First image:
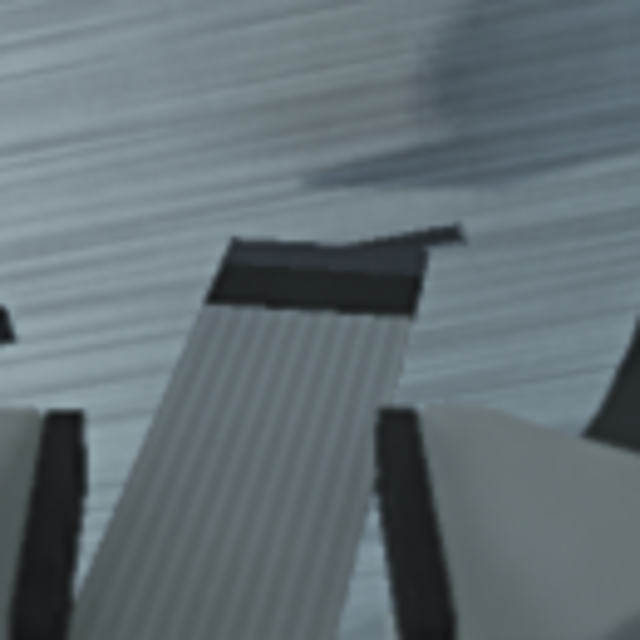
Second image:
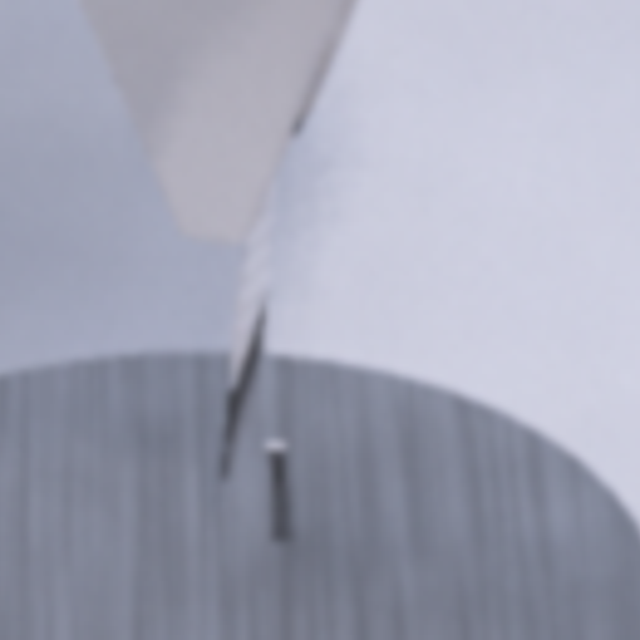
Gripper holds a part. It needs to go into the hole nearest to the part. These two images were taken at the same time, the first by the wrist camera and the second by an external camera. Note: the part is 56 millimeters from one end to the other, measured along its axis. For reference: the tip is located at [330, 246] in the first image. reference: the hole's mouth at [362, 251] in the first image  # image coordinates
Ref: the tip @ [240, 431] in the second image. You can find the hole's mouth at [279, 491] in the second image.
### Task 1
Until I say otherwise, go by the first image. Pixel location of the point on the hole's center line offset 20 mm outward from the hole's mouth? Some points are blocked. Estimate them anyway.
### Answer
[340, 351]
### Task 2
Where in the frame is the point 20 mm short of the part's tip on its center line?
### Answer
[281, 390]
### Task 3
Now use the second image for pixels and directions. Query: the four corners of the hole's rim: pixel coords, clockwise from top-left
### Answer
[269, 445], [283, 444], [288, 538], [274, 539]
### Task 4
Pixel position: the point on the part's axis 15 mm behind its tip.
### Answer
[252, 293]
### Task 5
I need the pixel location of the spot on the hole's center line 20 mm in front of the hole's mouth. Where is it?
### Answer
[268, 297]
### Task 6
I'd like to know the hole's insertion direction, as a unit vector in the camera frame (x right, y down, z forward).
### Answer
[0.02, 0.91, 0.40]
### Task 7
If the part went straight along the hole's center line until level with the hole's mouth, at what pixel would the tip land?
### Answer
[244, 501]
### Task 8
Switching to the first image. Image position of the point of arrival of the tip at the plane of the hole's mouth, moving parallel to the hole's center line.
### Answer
[338, 215]
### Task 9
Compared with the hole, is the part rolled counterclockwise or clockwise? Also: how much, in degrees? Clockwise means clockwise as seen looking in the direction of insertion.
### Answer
Clockwise, 13°
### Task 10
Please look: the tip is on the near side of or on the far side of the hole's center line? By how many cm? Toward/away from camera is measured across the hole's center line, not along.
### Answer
Near side, 0.23 cm
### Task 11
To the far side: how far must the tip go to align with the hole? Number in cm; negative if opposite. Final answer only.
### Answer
0.23
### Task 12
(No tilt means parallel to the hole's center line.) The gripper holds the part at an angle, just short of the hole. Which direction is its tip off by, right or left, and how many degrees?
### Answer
Right, 2 degrees
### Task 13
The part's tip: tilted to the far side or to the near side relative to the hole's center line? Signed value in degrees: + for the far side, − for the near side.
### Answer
-8
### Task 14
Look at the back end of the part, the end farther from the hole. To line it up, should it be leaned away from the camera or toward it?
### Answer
Toward it
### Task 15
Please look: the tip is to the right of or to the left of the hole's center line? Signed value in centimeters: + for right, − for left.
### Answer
-0.23
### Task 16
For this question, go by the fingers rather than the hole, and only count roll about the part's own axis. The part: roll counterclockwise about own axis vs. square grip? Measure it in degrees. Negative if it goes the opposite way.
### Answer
1
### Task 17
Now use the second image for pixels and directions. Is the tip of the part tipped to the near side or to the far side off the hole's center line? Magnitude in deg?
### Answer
Far side, 5°
